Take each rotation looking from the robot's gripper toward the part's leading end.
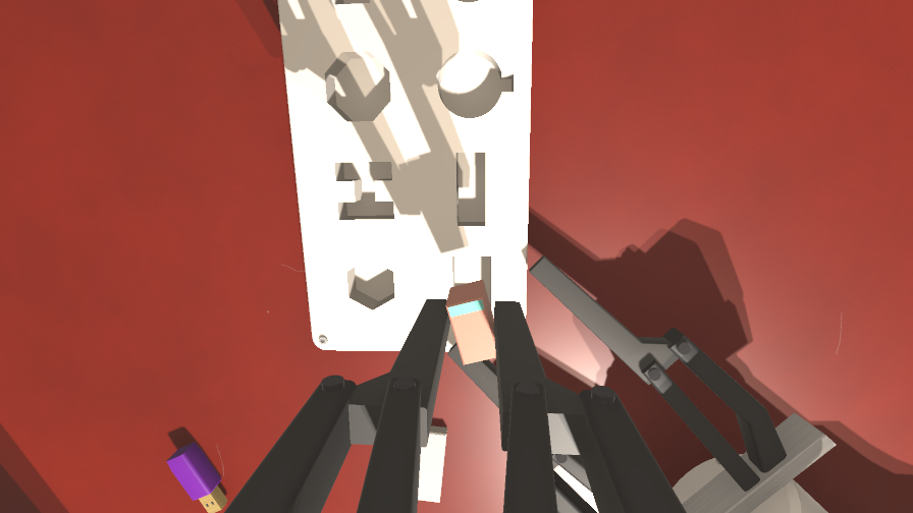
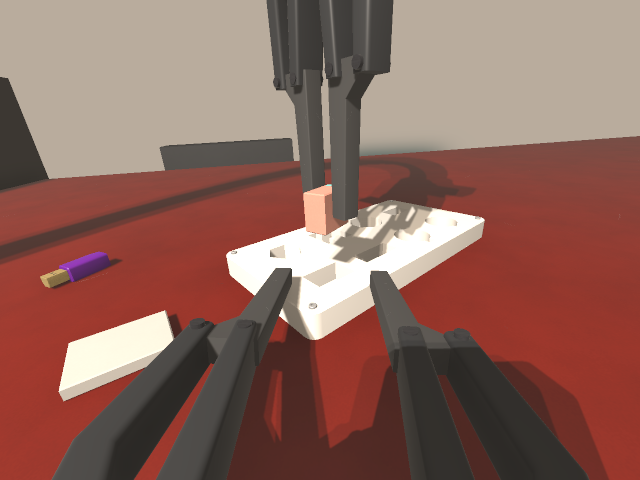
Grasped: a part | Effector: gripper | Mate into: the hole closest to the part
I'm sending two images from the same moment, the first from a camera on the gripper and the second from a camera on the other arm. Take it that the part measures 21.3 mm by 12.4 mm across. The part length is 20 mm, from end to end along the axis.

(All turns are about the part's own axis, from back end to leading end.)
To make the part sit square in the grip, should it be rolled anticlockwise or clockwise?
Clockwise
